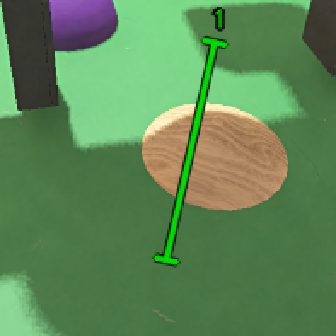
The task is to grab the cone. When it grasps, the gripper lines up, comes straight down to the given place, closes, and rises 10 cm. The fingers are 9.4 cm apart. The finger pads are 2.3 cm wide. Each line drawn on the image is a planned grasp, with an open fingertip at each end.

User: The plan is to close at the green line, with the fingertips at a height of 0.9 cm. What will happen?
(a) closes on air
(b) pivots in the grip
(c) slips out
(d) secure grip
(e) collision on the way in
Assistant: c
